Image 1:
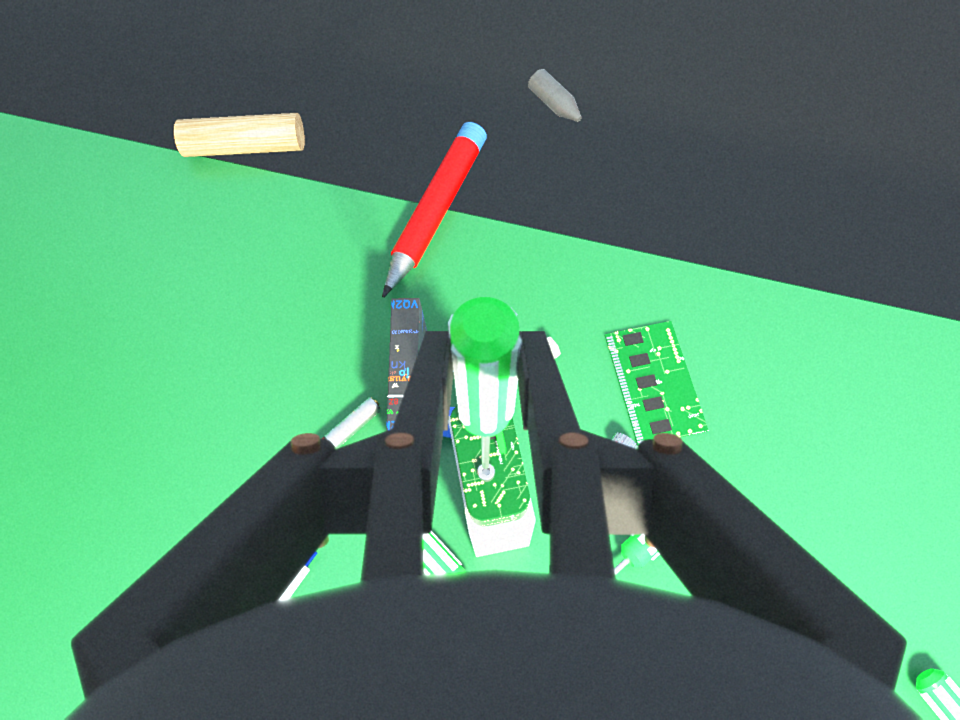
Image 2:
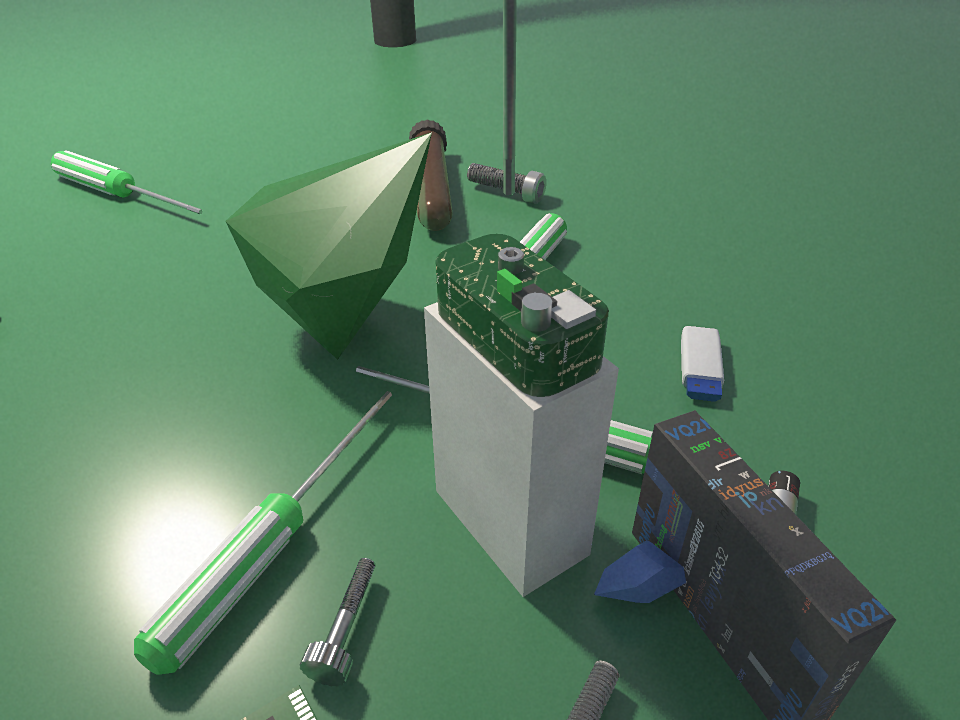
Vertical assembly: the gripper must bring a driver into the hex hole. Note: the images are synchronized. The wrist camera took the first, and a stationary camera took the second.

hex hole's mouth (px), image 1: [486, 470]
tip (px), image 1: [485, 465]
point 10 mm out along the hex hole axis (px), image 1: [485, 465]
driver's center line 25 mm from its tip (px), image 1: [485, 448]
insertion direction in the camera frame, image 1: [0.03, 0.38, 0.93]
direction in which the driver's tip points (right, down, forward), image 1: [0.01, 0.38, 0.92]
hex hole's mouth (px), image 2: [511, 253]
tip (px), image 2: [509, 193]
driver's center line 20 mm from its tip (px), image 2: [509, 118]
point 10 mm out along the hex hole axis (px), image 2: [512, 220]
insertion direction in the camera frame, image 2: [0.01, 0.77, 0.64]
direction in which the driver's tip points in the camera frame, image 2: [0.03, 0.76, 0.65]
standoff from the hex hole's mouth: 17.2 mm
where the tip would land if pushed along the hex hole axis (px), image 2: [507, 250]
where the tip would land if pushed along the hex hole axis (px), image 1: [486, 475]
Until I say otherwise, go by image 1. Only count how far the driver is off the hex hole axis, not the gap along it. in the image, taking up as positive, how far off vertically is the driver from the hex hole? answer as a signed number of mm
-1.8 mm
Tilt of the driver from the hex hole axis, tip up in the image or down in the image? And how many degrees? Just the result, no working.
0 degrees
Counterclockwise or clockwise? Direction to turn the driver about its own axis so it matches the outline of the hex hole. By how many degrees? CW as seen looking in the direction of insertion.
Can't tell exactly from this view: somewhere between 1 degree counterclockwise and 33 degrees counterclockwise. A closer look or another angle would help.
